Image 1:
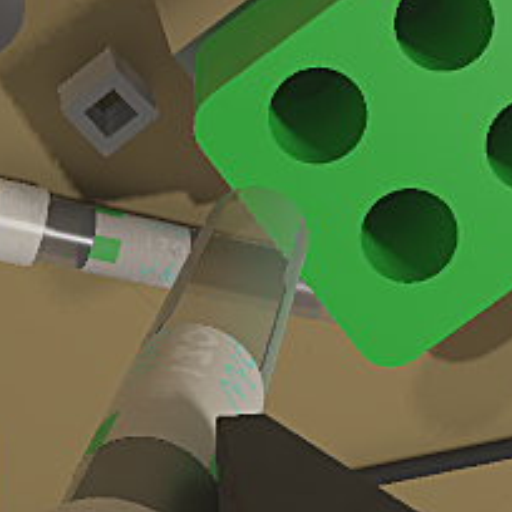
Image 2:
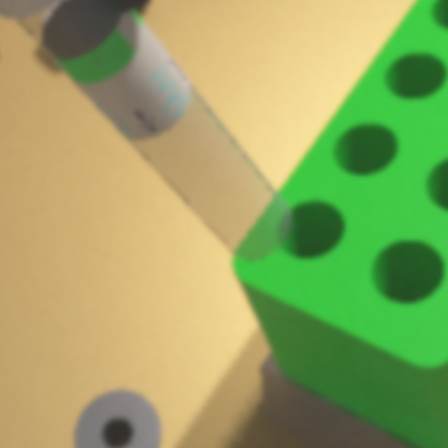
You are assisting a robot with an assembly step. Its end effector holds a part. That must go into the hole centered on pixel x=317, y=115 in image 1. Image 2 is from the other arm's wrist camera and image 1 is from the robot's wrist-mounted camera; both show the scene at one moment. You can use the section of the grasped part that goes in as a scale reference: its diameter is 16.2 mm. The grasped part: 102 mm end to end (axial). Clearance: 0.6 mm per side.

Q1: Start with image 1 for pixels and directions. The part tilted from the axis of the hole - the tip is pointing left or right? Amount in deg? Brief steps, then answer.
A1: Tip at (257, 233)
50 mm back along its center line: (196, 388)
If it were straight, that would be at (275, 386)
The difference has a component of 77.9 px left
At about 8.48 px/mm, that's 77.9 / 8.48 = 9.2 mm
Its rear end leans asin(9.2 / 50) = 11° that way, so its tip points right
Answer: 11 deg right

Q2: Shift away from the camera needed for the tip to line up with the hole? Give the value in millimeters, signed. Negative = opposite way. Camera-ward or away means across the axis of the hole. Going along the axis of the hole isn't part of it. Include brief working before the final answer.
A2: Image 1: tip at (257, 233), hole at (317, 115)
Image 2: tip at (259, 229), hole at (310, 229)
Let g be the gap along the axis, d the offset away from image 1's camera, and s the offset to the right in image 1
s ≈ -13.9 mm
In image 1 it looks 14.4 mm out along the axis: 0.28 g + 0.96 d + 0.11 s = 14.4
In image 2 it looks 3.8 mm out along the axis: 0.59 g - 0.78 d + 0.23 s = 3.8
Solving: g = 24.4 mm, d = 9.5 mm
Answer: -9.5

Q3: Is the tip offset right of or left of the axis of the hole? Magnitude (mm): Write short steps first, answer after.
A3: Tip at (257, 233), hole at (317, 115)
Gap along the axis ≈ 24.6 mm
Pushed straight in, it lands at (251, 183)
Its miss has a component of 79.2 px left
Scale that way ≈ 5.7 px/mm
Offset = 79.2 / 5.7 = 13.9 mm
Answer: 13.9 mm left

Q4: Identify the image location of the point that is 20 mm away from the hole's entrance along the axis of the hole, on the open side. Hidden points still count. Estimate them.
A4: (329, 149)

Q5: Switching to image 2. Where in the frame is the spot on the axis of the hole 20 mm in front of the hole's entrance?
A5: (293, 181)

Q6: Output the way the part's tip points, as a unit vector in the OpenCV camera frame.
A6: [0.40, 0.58, 0.71]

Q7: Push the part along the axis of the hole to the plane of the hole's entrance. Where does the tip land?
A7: (283, 286)

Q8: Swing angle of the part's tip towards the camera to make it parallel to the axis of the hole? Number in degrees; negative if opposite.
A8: +1
